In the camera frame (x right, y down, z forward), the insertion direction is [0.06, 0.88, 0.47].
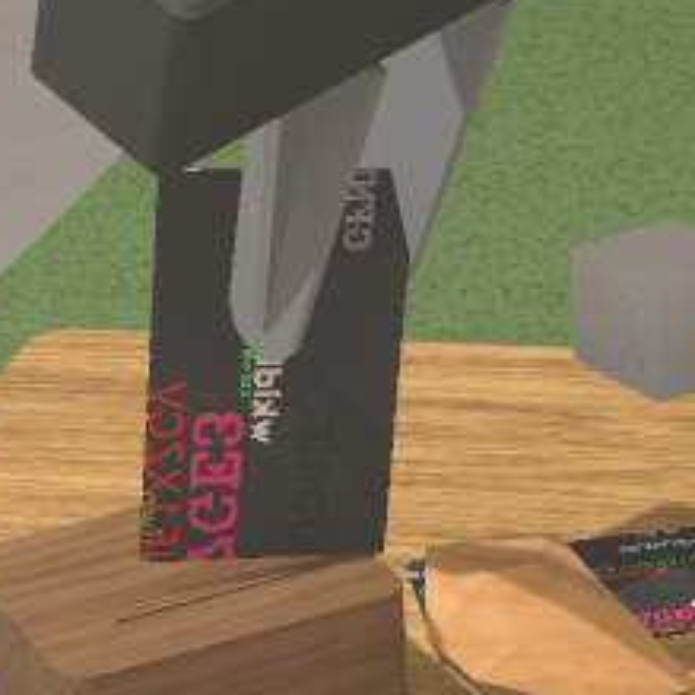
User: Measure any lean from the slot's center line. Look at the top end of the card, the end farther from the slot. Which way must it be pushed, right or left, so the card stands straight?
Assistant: Left
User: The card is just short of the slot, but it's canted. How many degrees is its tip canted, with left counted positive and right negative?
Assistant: +8°
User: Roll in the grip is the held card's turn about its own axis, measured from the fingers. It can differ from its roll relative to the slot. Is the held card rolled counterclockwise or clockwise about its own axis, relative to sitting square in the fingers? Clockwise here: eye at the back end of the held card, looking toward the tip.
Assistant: clockwise
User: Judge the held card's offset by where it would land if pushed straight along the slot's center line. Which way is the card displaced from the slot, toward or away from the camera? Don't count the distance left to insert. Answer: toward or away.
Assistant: away
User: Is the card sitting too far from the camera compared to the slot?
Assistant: Yes
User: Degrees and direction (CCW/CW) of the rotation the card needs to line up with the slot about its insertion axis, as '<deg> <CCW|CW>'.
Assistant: 11 CCW
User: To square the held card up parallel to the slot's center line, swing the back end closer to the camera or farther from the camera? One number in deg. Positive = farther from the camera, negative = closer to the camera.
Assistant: -3
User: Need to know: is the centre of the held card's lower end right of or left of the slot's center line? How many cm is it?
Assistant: right, 0.69 cm
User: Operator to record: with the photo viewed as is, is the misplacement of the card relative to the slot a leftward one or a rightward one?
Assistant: Rightward
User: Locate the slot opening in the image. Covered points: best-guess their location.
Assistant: (233, 590)
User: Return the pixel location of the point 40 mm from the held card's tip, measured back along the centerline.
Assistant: (274, 381)
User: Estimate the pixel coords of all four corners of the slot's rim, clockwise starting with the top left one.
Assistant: (117, 620), (343, 559), (346, 561), (120, 623)
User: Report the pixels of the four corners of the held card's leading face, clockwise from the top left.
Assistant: (145, 560), (376, 551), (377, 553), (146, 562)
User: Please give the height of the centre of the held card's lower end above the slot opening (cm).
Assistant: 0.46 cm
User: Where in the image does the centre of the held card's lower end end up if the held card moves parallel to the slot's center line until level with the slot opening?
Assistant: (264, 576)
